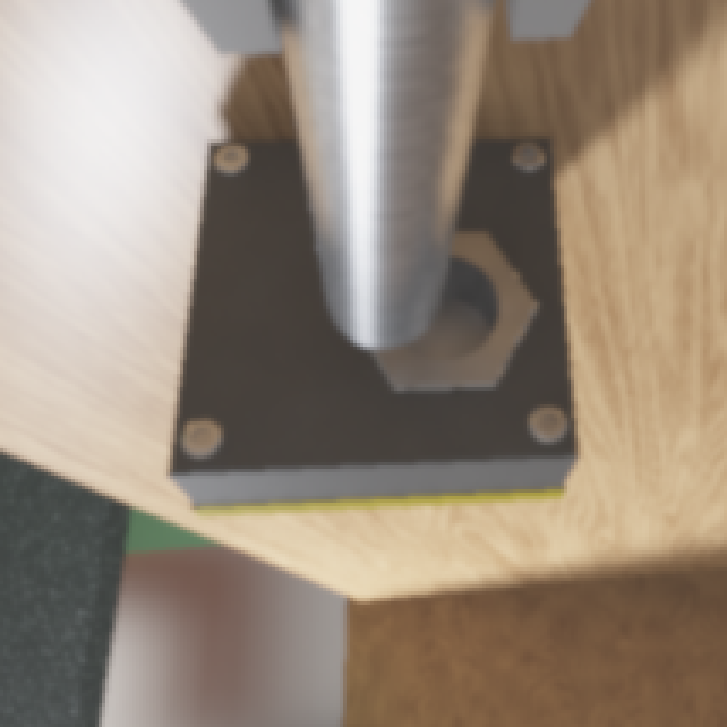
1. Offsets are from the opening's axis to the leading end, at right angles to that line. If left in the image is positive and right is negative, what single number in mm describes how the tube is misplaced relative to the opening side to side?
+10 mm
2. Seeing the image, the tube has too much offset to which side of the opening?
The left
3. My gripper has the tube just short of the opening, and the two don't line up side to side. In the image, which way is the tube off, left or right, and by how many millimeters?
Left, 10 mm
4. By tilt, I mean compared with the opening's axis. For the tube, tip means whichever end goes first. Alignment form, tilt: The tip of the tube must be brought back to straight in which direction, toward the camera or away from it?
The tip must be brought back 5° toward the camera.
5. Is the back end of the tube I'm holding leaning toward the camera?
Yes.
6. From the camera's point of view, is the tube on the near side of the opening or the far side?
The near side.
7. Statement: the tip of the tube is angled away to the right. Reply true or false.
false
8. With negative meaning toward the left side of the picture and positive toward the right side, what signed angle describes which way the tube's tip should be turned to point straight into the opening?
+2°
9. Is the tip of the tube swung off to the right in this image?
No.
